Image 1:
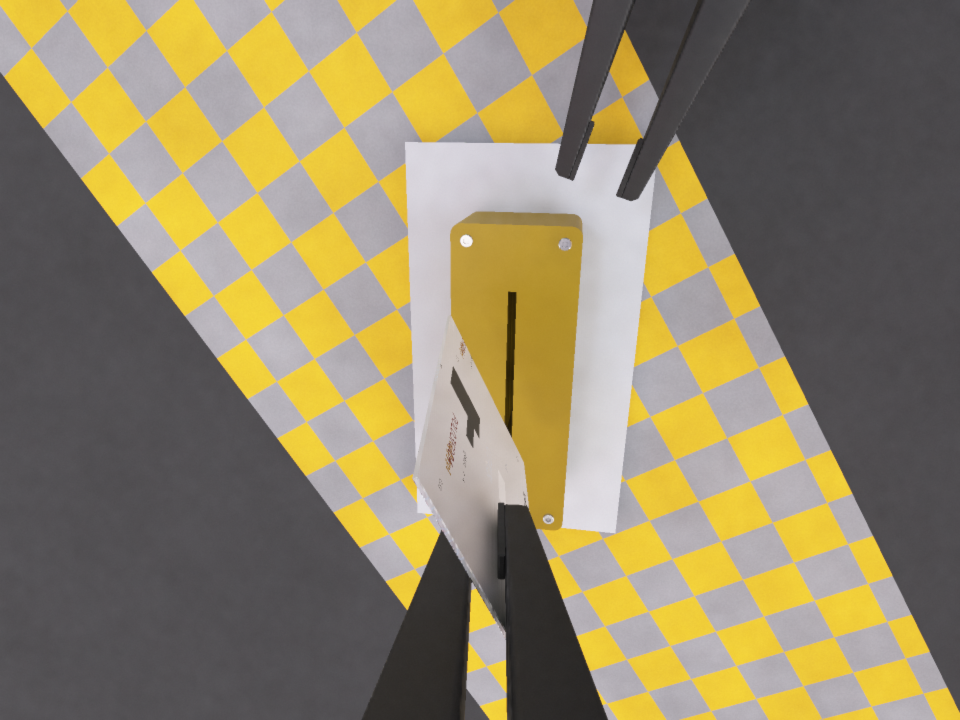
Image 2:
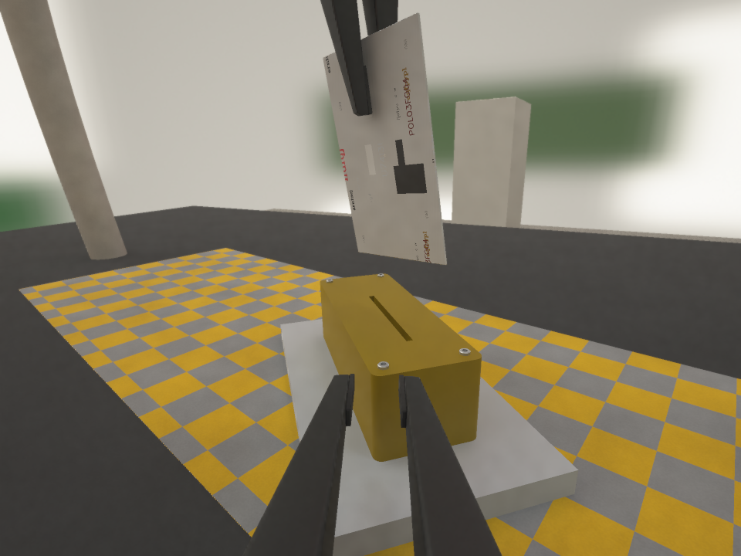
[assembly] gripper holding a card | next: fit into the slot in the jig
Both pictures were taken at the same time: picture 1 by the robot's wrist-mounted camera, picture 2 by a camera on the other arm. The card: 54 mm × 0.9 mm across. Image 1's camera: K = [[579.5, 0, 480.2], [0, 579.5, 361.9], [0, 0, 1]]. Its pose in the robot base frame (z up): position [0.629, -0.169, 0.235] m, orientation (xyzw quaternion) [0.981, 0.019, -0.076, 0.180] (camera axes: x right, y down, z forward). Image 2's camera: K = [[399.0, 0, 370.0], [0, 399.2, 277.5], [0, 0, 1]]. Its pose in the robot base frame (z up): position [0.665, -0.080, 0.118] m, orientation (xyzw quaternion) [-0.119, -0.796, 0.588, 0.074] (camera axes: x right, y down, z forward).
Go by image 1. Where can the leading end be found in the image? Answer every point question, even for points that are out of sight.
(487, 392)
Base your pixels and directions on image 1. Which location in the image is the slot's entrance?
(510, 369)
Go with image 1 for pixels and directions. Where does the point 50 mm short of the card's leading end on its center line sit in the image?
(487, 484)
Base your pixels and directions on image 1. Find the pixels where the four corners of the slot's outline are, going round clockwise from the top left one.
(508, 291), (516, 292), (511, 440), (504, 440)
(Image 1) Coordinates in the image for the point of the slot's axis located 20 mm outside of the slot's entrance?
(503, 392)
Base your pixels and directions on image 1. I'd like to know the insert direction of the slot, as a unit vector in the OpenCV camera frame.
[0.16, -0.35, 0.92]
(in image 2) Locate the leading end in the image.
(397, 257)
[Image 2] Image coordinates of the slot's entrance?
(387, 315)
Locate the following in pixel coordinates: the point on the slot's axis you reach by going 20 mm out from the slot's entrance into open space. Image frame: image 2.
(387, 274)
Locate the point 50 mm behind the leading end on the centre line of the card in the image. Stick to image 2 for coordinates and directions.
(379, 139)
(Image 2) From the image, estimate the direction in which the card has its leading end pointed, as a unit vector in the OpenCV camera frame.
[0.17, 0.93, 0.32]
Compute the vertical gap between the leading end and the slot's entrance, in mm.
28.1 mm
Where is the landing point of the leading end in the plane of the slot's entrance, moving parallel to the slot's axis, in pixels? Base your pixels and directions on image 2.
(397, 316)
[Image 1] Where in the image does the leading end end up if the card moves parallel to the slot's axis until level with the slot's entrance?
(499, 360)
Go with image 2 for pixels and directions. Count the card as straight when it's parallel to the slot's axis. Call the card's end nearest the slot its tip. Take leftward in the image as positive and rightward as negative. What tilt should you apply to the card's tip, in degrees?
8.1°
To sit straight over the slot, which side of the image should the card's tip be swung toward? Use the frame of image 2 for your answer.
Left
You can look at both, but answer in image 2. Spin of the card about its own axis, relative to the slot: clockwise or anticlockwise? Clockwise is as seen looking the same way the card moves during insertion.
Anticlockwise
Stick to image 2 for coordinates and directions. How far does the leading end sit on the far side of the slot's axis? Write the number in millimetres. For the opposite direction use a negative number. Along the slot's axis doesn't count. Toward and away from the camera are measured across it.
-1.8
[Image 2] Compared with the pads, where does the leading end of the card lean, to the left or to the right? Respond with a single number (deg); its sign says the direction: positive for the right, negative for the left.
0.9
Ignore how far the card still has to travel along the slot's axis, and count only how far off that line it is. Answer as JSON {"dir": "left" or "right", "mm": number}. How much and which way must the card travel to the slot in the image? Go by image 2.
{"dir": "left", "mm": 4.7}
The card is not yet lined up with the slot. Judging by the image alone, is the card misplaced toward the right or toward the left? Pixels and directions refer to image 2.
Toward the right
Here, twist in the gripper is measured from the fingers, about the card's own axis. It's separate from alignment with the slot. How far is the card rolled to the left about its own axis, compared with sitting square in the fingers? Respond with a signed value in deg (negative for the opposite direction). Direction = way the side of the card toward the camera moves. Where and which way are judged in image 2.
-25.2
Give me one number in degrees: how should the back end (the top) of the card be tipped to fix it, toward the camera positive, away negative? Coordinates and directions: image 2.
-2.2°
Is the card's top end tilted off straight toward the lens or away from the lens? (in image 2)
Toward the lens, 2.2 degrees.
